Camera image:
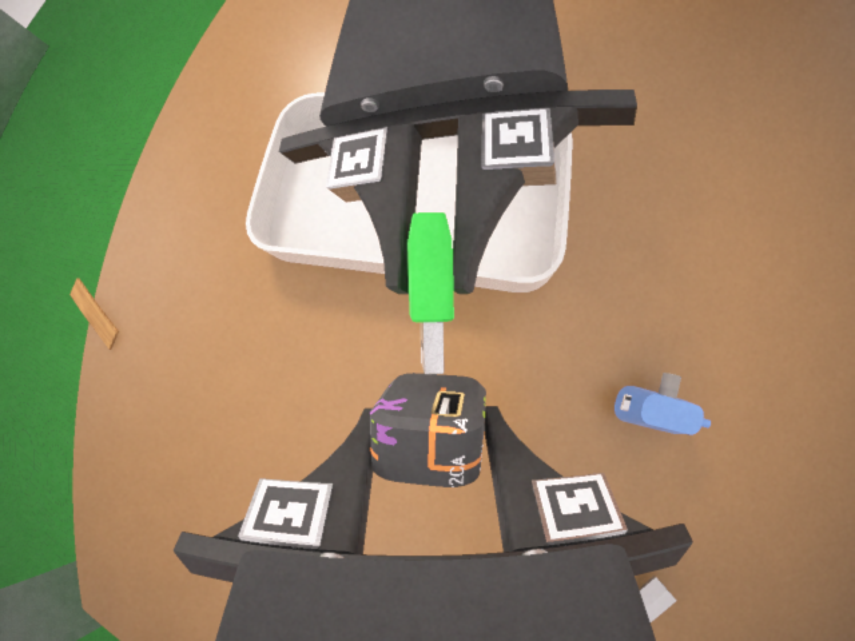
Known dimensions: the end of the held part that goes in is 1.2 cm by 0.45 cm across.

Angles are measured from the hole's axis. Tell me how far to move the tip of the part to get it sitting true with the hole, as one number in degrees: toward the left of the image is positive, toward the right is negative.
3°

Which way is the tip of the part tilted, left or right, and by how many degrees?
Right, 3 degrees

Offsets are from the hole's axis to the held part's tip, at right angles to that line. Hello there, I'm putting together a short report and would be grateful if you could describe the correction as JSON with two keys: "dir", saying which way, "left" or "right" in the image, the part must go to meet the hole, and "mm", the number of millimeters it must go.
{"dir": "right", "mm": 4}

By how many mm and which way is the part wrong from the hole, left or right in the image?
4 mm left

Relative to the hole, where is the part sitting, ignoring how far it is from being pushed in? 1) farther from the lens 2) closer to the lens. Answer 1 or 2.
1

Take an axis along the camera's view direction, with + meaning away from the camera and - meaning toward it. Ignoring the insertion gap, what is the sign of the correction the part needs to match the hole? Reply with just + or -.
-

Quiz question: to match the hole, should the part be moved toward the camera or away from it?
Toward it

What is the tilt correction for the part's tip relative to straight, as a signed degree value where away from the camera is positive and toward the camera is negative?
+5°
